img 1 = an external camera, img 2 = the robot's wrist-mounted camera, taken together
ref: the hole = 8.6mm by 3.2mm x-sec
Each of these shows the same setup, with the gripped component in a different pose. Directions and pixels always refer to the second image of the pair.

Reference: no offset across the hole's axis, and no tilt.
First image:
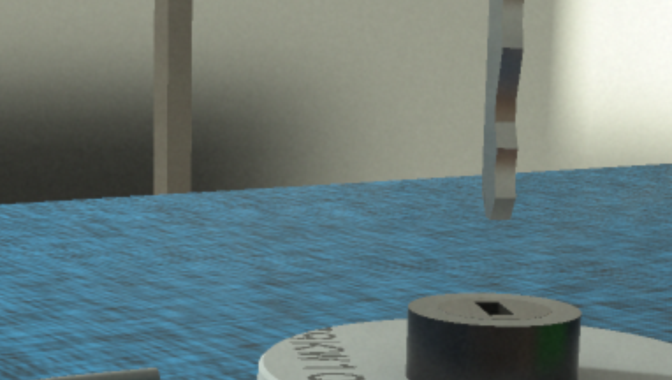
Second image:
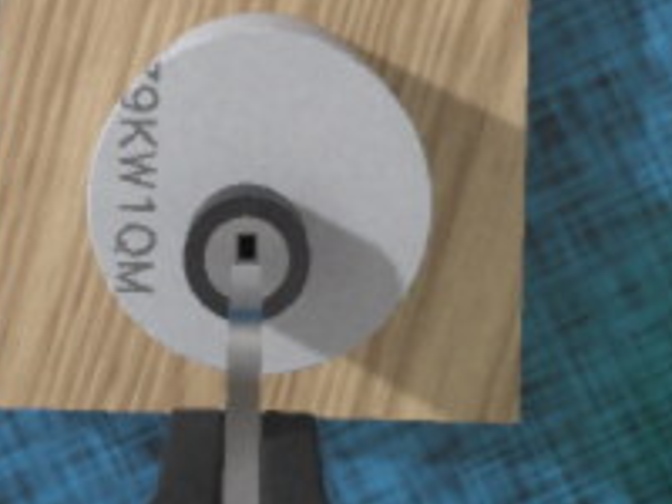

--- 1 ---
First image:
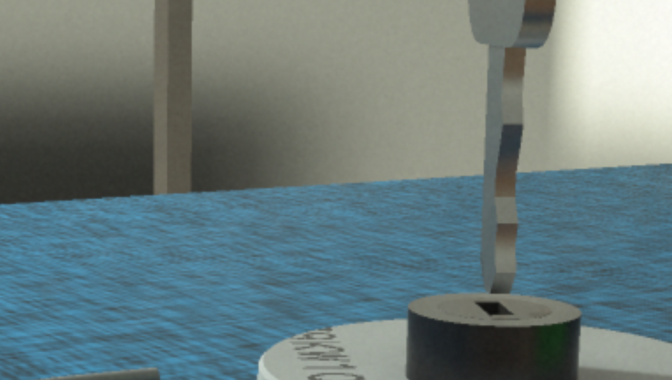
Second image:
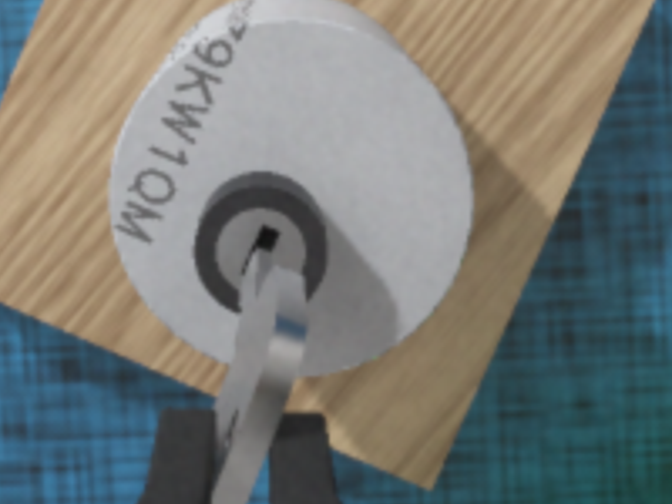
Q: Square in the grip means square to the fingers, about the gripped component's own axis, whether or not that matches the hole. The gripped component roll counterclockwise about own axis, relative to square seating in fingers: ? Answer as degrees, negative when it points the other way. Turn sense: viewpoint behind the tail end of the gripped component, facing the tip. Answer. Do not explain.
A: -20
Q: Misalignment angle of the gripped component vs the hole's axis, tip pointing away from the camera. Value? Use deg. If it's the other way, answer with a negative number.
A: 0
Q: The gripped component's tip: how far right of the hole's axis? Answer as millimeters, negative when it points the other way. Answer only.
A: -1
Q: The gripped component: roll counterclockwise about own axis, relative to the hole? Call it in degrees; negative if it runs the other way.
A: 2
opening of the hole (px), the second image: x=260, y=252

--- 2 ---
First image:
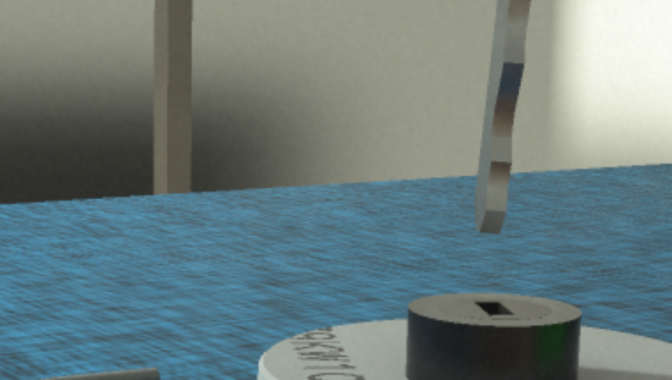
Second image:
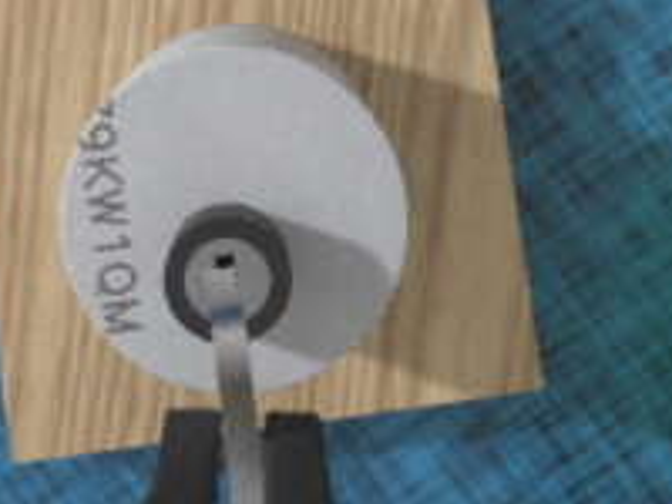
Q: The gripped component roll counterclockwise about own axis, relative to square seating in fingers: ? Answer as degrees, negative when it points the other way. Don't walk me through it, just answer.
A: 8
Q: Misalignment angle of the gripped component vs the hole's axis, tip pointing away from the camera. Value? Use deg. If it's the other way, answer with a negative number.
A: 3
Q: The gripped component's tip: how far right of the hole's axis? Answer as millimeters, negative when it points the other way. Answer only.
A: -1
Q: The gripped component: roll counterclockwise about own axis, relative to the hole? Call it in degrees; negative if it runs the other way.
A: -2
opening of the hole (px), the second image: x=227, y=280
